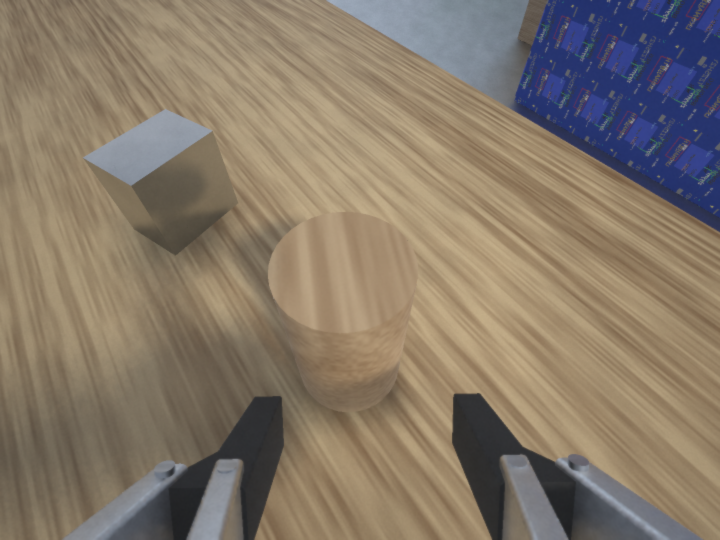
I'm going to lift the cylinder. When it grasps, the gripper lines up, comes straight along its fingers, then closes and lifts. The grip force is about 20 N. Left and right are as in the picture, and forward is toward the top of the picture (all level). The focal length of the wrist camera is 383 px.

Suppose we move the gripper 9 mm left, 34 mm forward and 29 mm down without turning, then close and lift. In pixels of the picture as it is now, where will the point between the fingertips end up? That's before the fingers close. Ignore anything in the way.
(347, 361)

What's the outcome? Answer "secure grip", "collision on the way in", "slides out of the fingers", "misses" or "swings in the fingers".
secure grip
